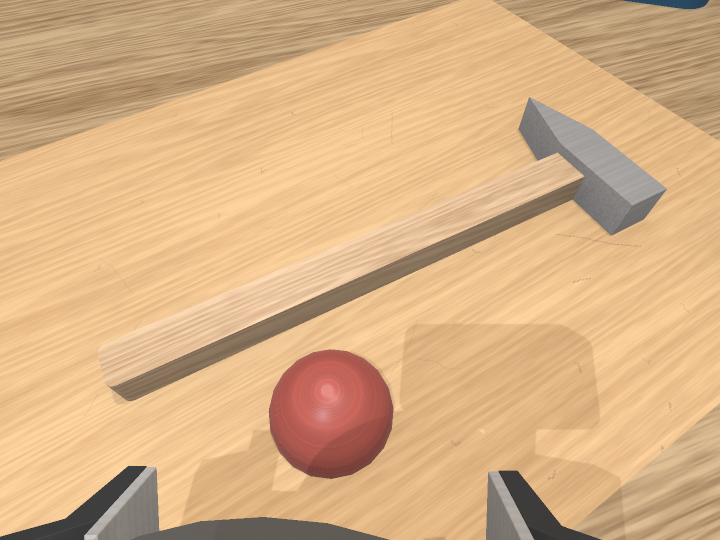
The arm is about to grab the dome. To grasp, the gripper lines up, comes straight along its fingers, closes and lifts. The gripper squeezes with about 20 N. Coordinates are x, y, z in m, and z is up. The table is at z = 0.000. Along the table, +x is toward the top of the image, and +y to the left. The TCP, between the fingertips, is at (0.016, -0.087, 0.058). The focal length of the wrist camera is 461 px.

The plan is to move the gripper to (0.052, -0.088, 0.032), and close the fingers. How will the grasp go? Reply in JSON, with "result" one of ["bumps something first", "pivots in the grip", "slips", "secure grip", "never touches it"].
{"result": "never touches it"}

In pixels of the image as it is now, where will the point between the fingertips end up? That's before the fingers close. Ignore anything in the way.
(335, 394)

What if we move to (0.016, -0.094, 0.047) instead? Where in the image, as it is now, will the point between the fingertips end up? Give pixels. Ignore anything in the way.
(353, 520)

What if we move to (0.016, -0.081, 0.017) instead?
(311, 532)

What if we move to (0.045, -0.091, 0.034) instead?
(346, 414)
